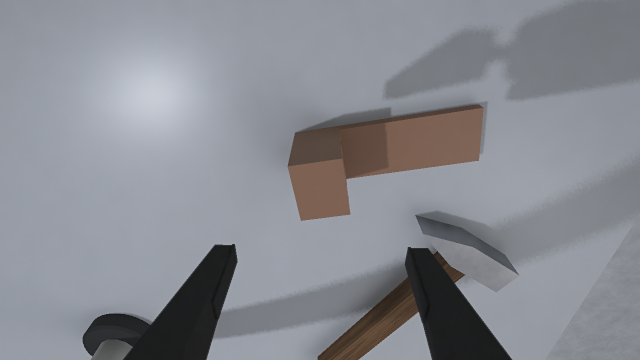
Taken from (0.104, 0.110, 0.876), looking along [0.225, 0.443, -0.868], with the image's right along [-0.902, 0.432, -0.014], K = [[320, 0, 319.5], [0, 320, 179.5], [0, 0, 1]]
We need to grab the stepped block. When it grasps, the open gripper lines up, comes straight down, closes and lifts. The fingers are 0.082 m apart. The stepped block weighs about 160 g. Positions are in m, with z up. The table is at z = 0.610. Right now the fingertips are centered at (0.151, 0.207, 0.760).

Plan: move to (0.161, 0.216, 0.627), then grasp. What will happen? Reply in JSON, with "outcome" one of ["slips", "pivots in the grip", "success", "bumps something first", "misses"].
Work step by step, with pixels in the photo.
Open fingertips: (268, 156) and (364, 157)
Their height above the table: 0.017 m
Way in: clear.
The fingers overlap it by 0.048 m from their tips.
Width at the pads: 0.040 m
Once gripped, the pads press on it about 10° from head-on.
Weight: about 160 g
Center of mass: (349, 161), 0.025 m horizontally from the middle of where it's gripped
The pads can hold that.
Answer: {"outcome": "success"}
